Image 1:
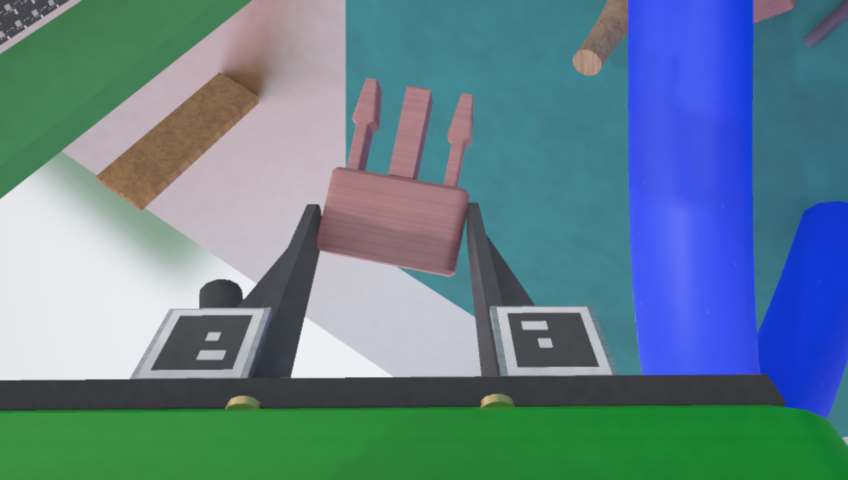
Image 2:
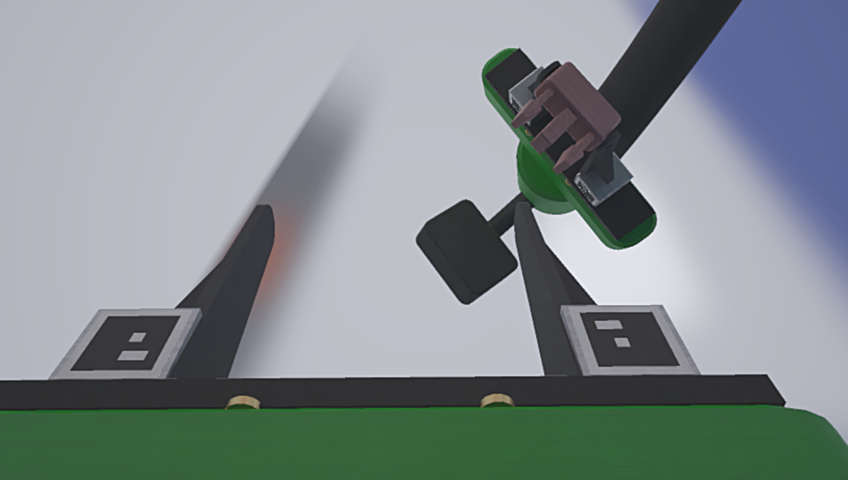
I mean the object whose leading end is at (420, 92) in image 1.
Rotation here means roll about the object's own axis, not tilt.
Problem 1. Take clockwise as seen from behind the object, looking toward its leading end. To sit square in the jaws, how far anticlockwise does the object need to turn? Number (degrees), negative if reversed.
-5

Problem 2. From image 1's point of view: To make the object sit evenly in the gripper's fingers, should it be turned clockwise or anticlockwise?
Clockwise

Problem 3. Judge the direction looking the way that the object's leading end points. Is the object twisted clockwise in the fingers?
No

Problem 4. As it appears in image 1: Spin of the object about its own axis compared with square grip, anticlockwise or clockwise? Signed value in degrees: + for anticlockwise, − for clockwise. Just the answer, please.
5
